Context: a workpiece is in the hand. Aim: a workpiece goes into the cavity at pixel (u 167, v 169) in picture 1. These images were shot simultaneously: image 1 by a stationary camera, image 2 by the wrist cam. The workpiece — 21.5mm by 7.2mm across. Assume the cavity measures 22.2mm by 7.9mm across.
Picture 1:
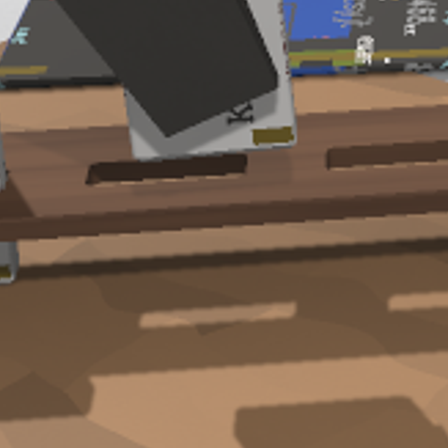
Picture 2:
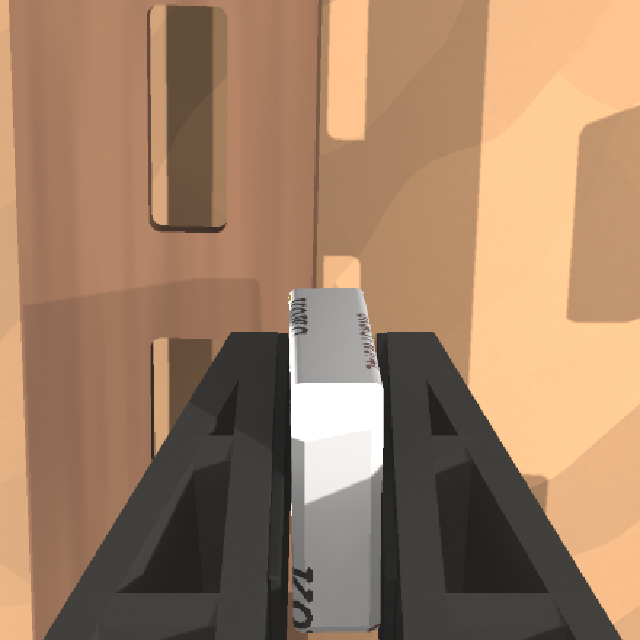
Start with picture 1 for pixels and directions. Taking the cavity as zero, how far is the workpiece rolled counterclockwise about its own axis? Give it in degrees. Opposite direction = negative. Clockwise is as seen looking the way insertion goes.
1
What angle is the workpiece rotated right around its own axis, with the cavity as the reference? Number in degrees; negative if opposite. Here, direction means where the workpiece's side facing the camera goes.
1
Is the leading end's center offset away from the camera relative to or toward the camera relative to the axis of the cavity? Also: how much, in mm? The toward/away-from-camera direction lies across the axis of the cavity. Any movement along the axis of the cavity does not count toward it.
toward, 15.1 mm
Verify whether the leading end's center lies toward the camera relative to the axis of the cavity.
yes
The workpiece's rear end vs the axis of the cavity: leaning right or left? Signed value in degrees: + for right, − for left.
-1
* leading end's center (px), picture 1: (216, 146)
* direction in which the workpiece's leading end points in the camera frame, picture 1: [0.05, 0.89, 0.45]
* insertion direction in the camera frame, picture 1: [0.03, 0.90, 0.43]
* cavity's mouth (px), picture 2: (188, 440)
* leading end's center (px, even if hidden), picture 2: (326, 392)
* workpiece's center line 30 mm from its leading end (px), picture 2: (337, 509)
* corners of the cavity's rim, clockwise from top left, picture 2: (150, 337), (226, 339), (225, 538), (152, 537)
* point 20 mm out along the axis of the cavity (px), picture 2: (171, 509)
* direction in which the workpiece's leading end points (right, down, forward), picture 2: [-0.03, -0.33, 0.94]
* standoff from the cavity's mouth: 9.3 mm
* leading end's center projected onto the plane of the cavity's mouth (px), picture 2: (326, 365)
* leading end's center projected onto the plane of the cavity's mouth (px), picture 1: (223, 209)
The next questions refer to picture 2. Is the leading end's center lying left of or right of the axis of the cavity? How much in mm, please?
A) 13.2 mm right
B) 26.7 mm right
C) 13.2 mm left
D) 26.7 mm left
A
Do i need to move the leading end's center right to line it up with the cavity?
no
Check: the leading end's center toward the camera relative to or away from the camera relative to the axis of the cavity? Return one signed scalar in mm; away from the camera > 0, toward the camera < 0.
-10.1
